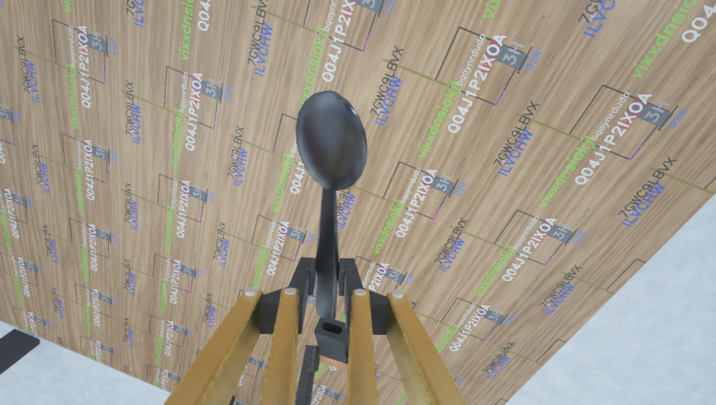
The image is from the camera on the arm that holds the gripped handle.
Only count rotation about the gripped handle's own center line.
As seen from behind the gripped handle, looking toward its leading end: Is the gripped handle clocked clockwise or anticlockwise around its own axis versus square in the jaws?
clockwise
